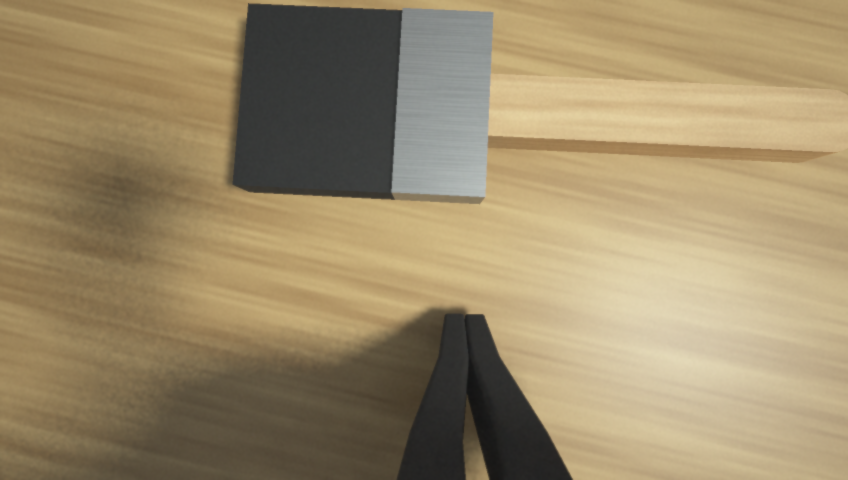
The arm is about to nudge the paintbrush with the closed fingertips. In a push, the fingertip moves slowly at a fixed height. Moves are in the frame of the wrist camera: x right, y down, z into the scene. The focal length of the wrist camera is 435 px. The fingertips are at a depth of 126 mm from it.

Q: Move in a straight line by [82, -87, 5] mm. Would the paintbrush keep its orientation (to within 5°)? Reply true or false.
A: false

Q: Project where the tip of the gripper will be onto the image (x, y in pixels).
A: [733, 44]

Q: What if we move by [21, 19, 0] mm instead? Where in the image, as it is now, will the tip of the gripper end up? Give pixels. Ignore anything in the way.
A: [536, 399]

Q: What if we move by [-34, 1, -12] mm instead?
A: [339, 347]
